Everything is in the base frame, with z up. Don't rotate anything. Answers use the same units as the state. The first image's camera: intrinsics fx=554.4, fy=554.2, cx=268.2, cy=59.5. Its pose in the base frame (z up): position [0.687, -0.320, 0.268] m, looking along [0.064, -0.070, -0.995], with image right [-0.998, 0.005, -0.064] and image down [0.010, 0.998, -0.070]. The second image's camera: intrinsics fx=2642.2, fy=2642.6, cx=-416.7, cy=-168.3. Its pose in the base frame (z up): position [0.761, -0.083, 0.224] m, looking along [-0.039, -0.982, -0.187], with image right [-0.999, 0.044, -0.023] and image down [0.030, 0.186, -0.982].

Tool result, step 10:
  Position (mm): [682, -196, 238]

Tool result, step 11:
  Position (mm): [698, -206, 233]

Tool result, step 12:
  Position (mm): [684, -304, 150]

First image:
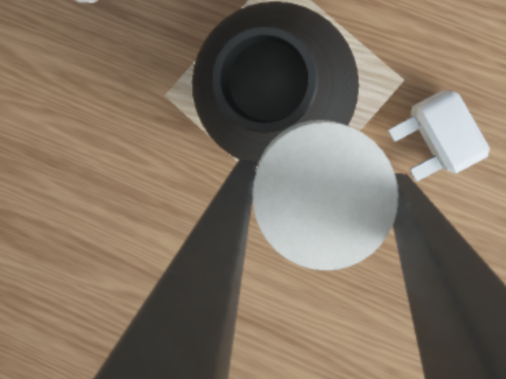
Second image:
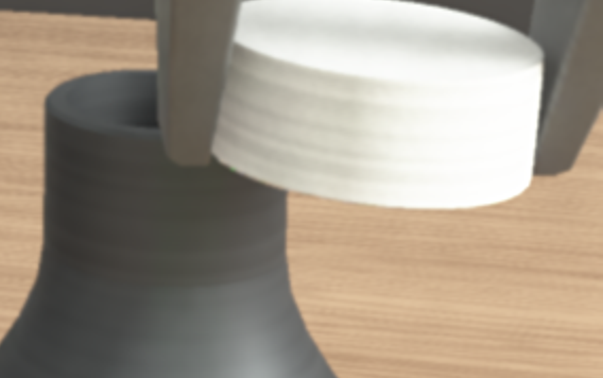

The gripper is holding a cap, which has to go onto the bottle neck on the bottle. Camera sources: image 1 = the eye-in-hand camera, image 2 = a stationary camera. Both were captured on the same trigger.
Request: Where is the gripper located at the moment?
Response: [684, -304, 150]
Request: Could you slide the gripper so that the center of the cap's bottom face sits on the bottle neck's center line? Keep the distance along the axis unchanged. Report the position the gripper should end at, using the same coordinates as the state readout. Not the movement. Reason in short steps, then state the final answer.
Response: Now at [684, -304, 150]
Move by [12, -22, 0]
x: 684 + 12 = 696
y: -304 - 22 = -326
z: 150 + 0 = 150
=> [696, -326, 150]
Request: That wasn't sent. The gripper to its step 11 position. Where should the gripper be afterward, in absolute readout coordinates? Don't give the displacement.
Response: [698, -206, 233]
